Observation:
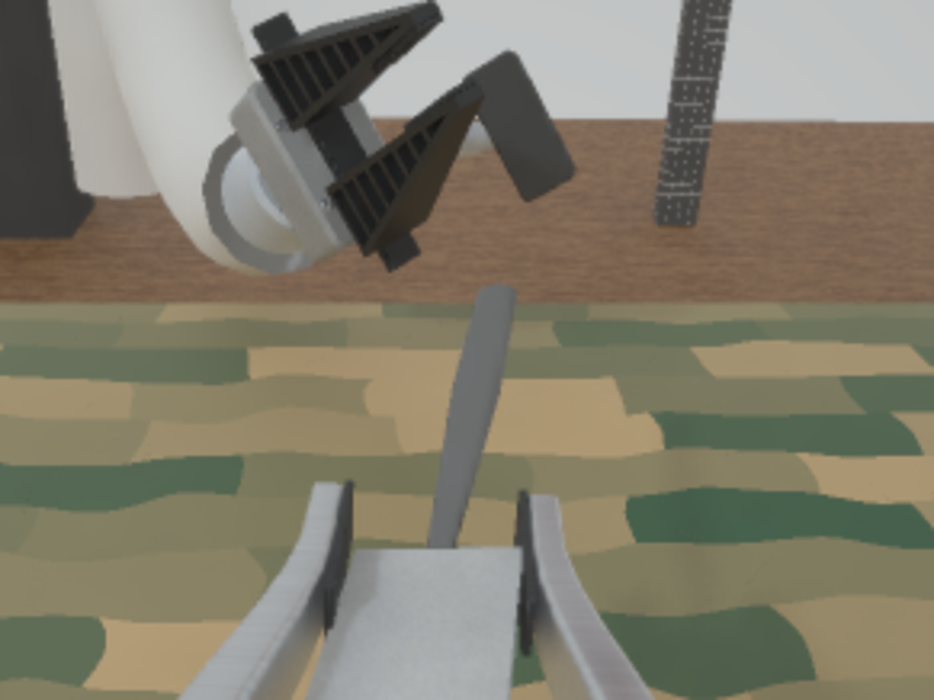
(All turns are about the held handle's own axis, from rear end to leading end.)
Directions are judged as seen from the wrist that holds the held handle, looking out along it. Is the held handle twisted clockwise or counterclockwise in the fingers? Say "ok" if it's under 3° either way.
counterclockwise
